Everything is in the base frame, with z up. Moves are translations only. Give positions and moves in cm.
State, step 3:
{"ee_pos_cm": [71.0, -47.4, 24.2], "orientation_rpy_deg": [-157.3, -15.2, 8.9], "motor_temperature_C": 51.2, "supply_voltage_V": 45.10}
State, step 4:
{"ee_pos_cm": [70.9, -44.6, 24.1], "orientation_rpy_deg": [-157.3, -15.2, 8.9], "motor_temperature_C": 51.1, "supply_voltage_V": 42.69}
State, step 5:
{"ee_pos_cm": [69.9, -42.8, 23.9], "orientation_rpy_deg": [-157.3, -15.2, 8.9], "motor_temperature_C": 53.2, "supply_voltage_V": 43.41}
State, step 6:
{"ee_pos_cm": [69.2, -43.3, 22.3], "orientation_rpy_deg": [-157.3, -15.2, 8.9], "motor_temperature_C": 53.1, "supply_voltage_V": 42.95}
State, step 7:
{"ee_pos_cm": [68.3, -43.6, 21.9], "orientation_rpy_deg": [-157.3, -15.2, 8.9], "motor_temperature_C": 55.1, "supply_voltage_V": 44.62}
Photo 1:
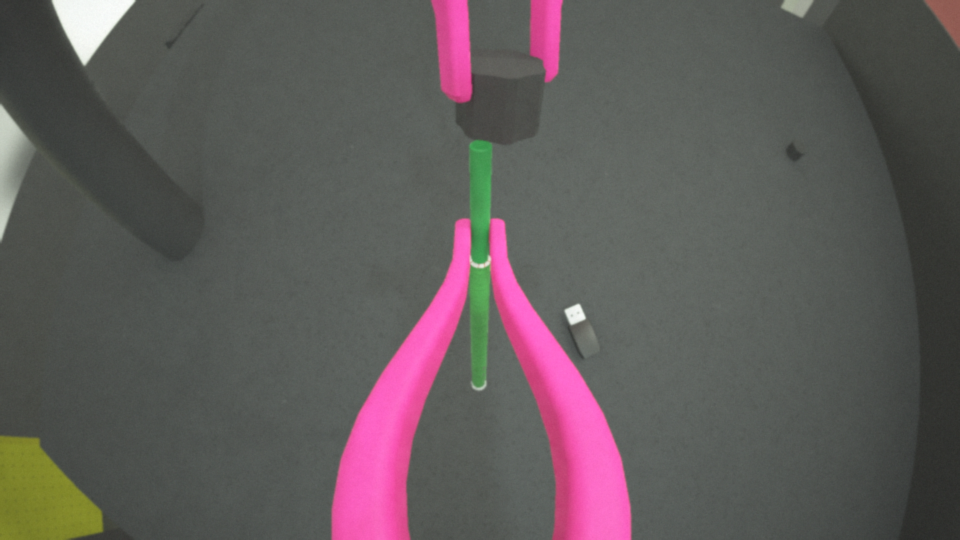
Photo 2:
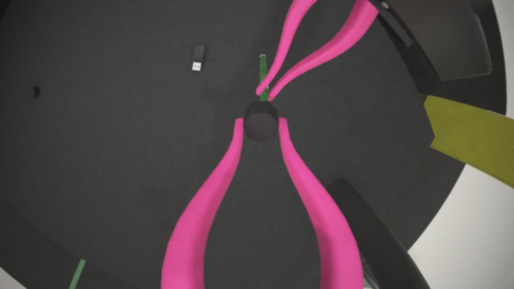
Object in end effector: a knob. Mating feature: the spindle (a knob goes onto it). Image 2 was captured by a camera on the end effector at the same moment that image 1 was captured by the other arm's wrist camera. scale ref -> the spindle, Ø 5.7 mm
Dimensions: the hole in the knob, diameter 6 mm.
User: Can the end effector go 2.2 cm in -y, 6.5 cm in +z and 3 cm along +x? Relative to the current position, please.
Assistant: [3.0, -2.2, 6.5]
